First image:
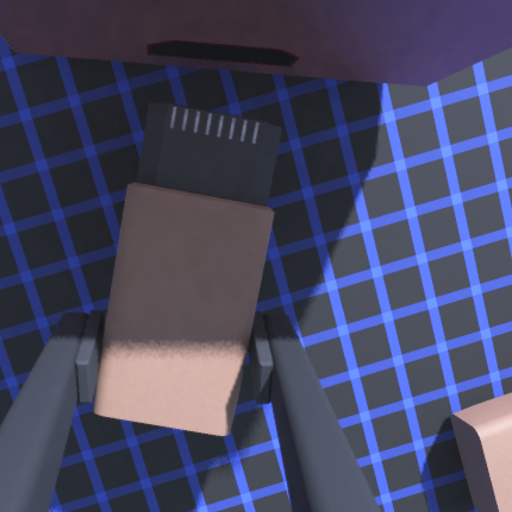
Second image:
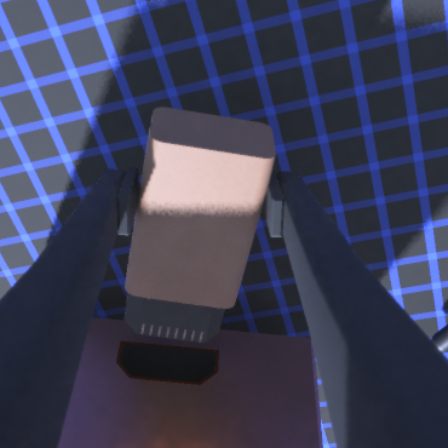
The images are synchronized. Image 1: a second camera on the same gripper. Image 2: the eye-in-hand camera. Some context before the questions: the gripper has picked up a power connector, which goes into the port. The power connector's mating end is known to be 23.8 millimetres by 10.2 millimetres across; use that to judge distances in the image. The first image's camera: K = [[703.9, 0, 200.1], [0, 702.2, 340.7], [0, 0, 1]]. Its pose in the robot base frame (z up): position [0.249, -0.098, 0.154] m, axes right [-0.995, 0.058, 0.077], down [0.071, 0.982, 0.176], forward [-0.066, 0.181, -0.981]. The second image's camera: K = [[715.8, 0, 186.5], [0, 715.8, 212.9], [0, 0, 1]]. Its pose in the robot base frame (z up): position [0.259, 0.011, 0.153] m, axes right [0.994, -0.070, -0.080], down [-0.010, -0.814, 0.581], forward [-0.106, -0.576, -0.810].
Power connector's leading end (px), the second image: (171, 324)
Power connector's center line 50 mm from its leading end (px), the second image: (208, 155)
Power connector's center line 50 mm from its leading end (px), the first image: (167, 385)
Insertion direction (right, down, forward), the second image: [-0.05, 0.81, 0.58]

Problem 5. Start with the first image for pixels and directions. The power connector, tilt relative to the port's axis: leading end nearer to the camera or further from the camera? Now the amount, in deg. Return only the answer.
0°

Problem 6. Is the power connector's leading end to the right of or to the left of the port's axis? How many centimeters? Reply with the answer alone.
Left, 0.06 cm
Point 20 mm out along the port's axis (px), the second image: (170, 305)
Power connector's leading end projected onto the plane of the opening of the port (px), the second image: (170, 351)
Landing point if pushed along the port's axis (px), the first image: (219, 57)
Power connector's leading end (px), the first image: (215, 116)
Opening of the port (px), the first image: (223, 52)

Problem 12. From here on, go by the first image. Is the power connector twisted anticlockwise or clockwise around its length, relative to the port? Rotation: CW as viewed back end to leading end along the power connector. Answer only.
Anticlockwise

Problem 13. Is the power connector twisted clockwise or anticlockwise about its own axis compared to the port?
Anticlockwise
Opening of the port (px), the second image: (167, 363)

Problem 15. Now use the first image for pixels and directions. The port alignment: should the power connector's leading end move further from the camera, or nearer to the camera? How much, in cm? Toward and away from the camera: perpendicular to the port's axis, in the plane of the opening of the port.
Nearer, 0.39 cm

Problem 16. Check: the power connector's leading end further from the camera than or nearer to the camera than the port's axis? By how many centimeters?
Further, 0.39 cm
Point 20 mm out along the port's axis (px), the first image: (215, 173)
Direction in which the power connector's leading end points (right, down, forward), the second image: [-0.17, 0.80, 0.58]
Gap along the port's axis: 0.98 cm
